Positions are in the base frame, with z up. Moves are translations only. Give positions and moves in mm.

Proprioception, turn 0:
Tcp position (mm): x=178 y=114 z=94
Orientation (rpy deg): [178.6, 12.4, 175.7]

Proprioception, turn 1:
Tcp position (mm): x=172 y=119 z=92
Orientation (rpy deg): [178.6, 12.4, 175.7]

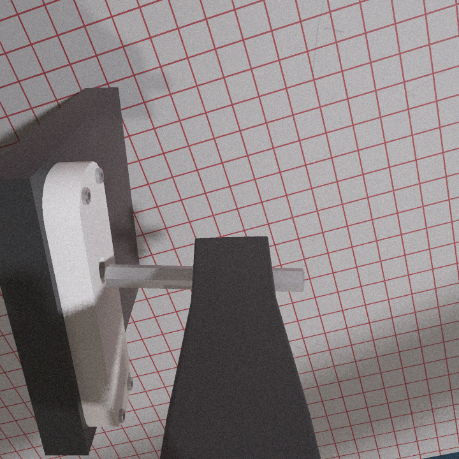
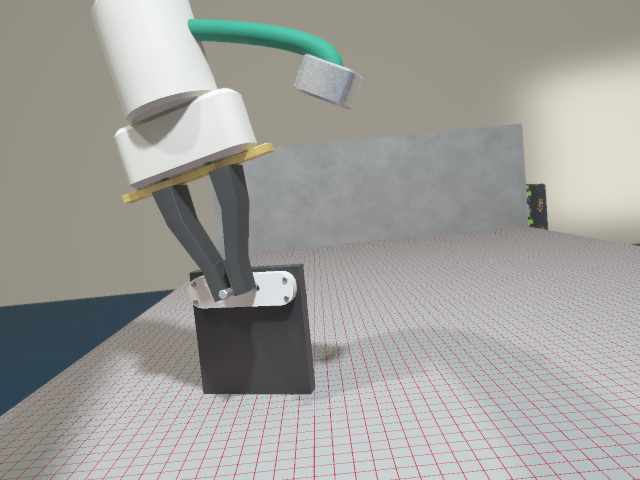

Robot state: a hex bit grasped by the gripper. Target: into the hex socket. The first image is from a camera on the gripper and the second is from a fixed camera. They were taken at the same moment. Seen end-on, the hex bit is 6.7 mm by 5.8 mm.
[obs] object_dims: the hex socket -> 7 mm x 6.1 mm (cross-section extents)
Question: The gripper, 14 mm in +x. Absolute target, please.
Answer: x=186 y=119 z=92
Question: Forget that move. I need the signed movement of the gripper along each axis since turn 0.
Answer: x=-6 y=5 z=-2
